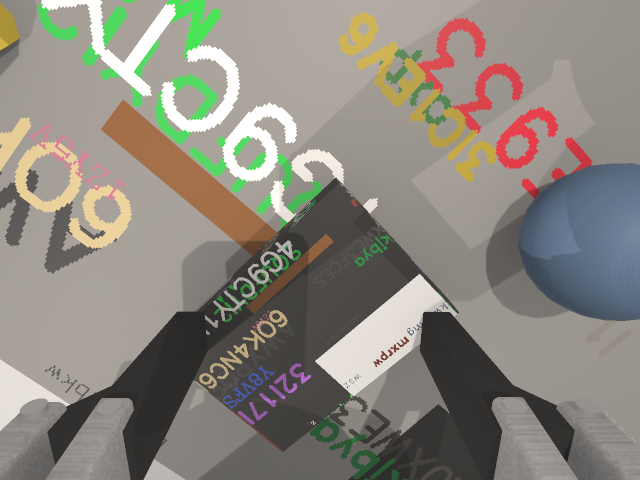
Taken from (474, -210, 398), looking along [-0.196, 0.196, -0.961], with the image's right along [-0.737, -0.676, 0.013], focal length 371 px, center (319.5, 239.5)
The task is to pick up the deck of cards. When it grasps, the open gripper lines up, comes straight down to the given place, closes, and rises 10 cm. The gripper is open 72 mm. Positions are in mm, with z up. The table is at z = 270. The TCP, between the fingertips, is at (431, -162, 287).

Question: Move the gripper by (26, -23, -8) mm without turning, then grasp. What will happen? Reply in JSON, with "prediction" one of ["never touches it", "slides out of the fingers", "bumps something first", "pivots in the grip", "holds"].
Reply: {"prediction": "slides out of the fingers"}

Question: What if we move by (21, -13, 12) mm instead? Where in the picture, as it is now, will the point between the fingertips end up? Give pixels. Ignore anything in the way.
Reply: (289, 278)

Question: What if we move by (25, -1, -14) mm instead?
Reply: (263, 268)
